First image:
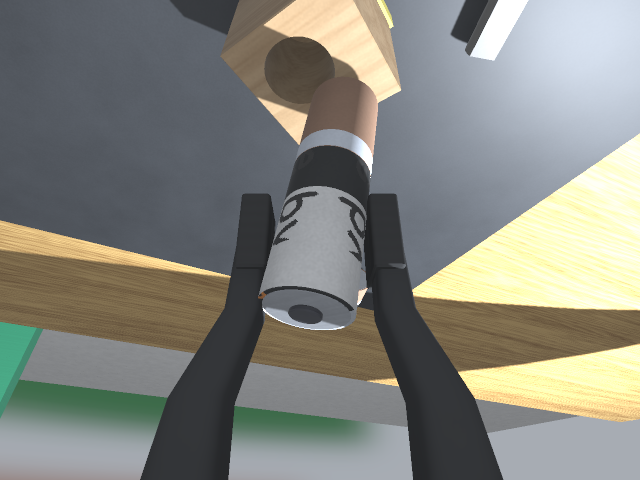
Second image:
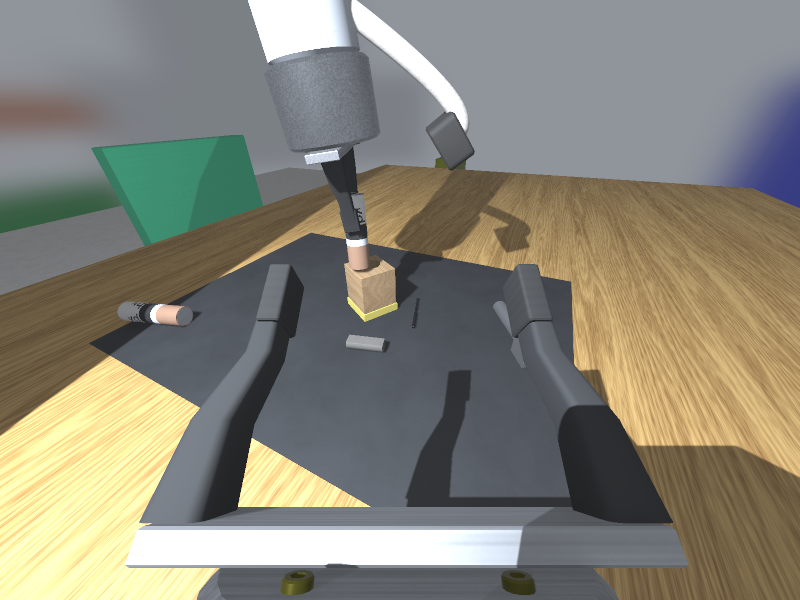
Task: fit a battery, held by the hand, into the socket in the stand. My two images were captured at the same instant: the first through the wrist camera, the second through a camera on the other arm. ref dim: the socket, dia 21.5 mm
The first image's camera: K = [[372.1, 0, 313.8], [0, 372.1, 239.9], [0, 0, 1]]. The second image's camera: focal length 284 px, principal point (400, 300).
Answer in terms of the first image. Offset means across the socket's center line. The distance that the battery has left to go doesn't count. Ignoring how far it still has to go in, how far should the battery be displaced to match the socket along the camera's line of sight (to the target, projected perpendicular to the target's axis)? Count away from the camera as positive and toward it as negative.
-8.4 mm

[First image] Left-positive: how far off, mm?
-14.2 mm

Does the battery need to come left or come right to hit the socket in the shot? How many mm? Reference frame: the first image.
Left, 14.2 mm

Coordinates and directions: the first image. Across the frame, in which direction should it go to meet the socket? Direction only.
left

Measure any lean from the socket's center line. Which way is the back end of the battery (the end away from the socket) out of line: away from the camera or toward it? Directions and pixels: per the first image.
Away from the camera

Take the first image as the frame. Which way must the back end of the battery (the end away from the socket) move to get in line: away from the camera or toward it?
Toward it

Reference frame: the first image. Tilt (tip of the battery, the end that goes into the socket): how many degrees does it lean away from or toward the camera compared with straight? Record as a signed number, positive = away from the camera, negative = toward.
-2°

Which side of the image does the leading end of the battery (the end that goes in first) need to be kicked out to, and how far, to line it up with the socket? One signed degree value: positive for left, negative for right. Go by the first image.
8°
